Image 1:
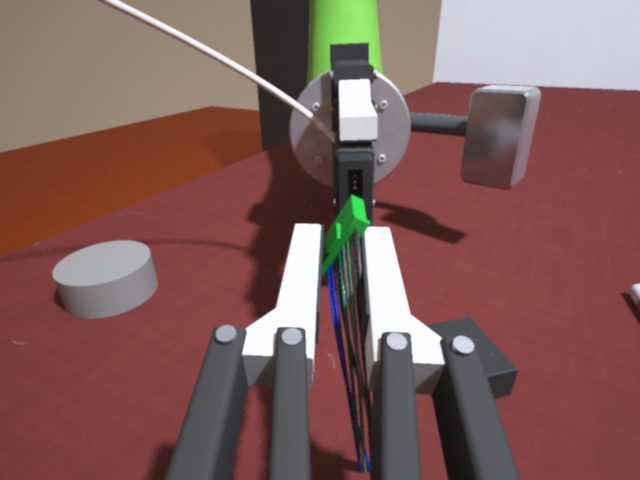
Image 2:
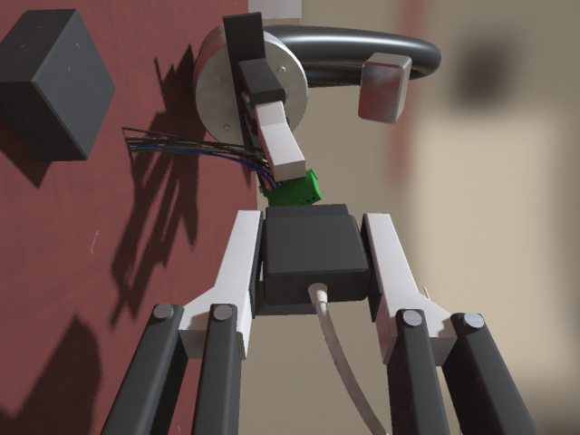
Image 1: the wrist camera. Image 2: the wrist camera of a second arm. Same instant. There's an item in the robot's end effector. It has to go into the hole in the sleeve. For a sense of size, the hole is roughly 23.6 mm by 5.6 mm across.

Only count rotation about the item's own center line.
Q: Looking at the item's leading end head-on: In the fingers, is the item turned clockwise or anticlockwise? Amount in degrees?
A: Anticlockwise, 26 deg

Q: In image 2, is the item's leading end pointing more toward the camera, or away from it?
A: Toward

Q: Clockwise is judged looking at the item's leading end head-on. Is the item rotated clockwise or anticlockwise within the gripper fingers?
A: Anticlockwise

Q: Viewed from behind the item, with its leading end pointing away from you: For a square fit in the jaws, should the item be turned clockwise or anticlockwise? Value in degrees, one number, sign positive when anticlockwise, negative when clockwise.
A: 26
